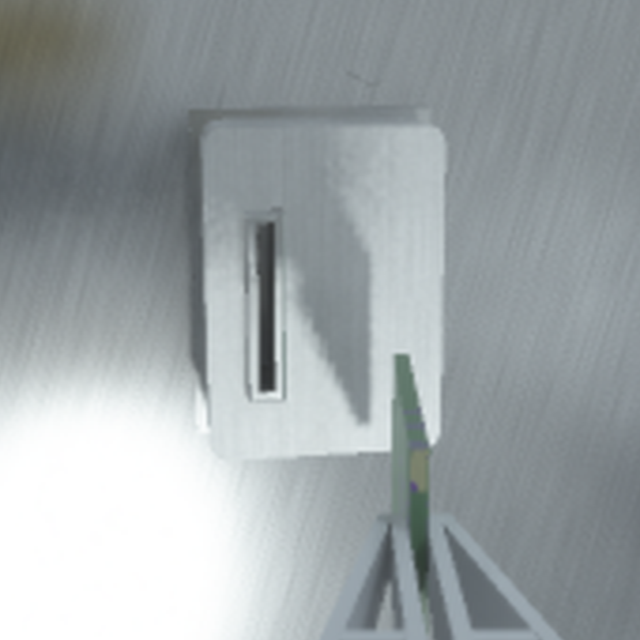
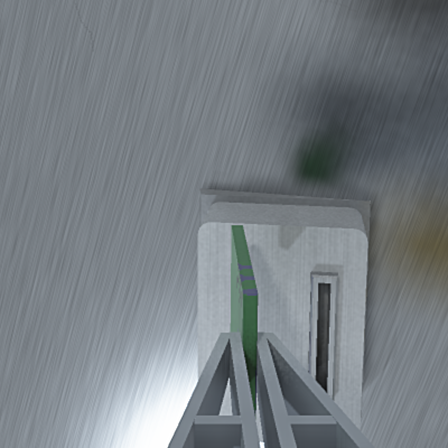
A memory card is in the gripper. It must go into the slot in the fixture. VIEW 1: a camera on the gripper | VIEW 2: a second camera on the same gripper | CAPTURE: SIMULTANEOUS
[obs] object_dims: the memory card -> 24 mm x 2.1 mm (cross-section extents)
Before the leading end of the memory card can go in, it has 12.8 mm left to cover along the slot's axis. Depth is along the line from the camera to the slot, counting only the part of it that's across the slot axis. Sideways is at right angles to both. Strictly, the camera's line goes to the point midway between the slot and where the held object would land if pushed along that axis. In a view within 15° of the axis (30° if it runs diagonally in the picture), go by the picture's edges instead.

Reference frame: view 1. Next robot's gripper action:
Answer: Tilt the memory card's rear end 8 deg to the right and 4 deg away from the viewer, pivoting on its leading end. Move the memory card 0.009 m to the left and 0.021 m toward the viewer. Then push it straight in.
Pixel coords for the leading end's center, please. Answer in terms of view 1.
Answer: (399, 441)
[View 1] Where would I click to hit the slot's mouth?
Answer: (266, 309)
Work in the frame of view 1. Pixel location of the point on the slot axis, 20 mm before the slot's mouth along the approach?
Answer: (280, 350)
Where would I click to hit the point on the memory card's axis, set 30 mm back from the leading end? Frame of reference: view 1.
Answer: (416, 550)
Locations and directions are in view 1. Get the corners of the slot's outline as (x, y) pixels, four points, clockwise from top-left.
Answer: (256, 223), (274, 222), (276, 392), (258, 392)
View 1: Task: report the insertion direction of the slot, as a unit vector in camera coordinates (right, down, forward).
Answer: [-0.15, -0.17, 0.97]
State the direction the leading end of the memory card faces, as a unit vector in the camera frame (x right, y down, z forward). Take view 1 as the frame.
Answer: [0.00, -0.17, 0.99]
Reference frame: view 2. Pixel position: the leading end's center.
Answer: (236, 286)
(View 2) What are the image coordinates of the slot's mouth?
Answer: (322, 340)
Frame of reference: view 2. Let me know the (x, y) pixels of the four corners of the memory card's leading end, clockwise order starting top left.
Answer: (231, 224), (242, 224), (241, 347), (230, 347)
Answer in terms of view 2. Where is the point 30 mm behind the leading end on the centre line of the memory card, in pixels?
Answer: (248, 366)
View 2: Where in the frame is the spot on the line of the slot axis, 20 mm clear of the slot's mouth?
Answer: (324, 391)
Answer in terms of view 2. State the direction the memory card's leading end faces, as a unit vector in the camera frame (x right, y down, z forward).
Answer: [0.00, -0.17, 0.99]
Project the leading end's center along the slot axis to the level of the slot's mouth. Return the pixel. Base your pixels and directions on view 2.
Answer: (242, 263)
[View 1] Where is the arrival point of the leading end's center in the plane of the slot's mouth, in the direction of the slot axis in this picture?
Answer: (381, 408)
